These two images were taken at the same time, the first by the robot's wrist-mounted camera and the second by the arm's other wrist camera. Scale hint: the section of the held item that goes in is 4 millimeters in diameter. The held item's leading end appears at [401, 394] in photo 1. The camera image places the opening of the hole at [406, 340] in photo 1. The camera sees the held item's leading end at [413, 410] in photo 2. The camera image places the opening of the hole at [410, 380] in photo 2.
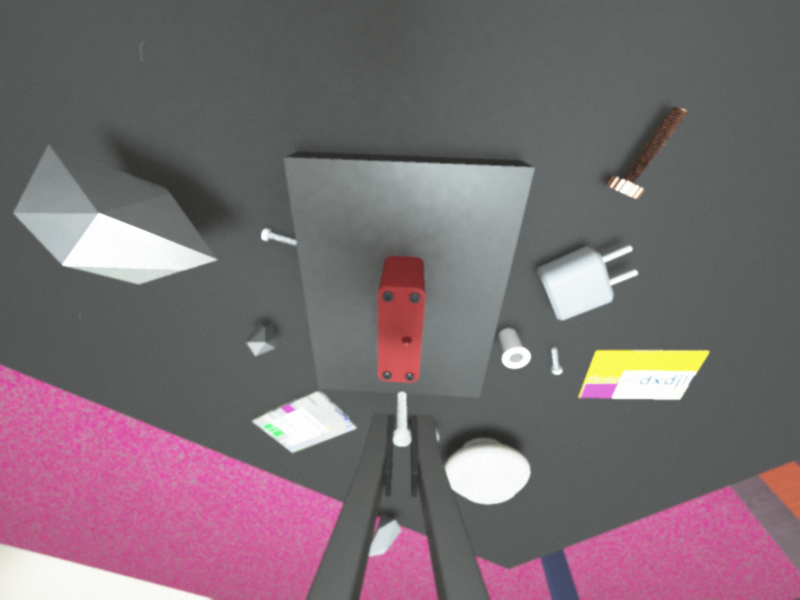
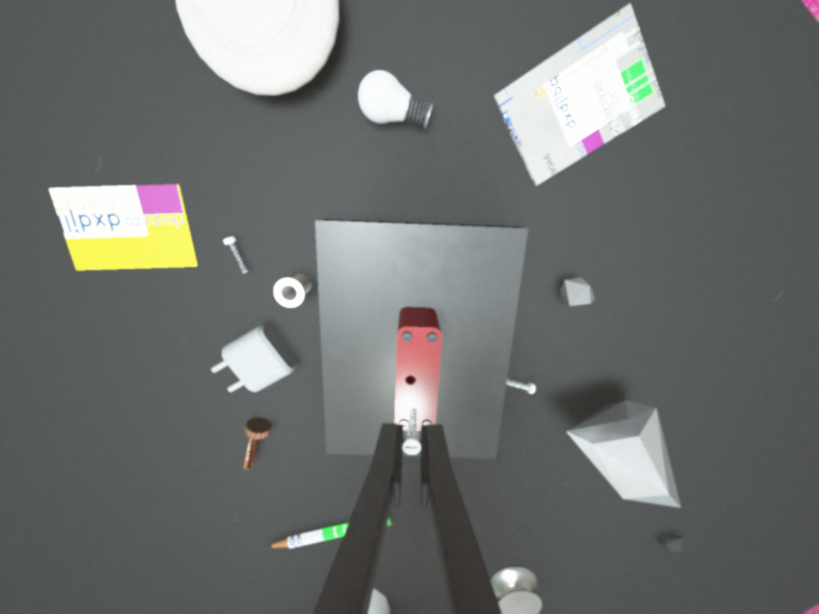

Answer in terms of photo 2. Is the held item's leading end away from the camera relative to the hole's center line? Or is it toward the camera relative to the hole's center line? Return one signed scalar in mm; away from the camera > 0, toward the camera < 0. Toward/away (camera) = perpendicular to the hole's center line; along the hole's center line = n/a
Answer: -4.1
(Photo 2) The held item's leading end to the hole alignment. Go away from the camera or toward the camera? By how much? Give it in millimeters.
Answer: 4.1 mm away
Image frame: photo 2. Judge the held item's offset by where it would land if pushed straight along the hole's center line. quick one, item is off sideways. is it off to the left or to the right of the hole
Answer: to the right
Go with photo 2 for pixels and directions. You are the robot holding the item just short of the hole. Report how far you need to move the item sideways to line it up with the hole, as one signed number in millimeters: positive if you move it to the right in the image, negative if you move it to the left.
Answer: -1.4 mm
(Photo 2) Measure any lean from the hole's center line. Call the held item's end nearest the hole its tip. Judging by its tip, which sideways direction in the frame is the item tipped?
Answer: Right
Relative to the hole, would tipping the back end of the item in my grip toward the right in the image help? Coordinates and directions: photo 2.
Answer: Yes
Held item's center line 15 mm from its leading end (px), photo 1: [402, 421]
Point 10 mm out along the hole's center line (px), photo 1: [406, 352]
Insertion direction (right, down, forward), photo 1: [0.04, -0.53, 0.85]
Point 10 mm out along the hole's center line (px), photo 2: [410, 389]
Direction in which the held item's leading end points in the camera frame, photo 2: [0.04, -0.30, 0.95]
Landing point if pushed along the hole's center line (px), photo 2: [412, 373]
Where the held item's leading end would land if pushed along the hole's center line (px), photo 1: [404, 346]
